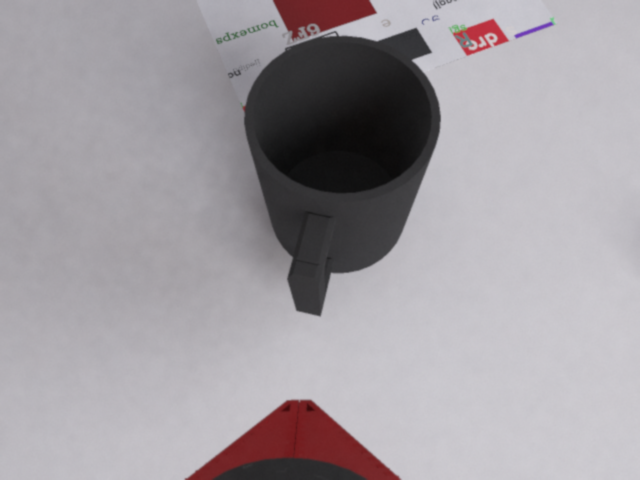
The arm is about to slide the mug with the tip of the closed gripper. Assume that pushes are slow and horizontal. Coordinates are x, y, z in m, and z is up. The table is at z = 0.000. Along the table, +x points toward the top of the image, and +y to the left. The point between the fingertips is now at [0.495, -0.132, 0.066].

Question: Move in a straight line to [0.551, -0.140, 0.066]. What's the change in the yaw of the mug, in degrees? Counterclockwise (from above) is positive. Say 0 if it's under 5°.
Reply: 0
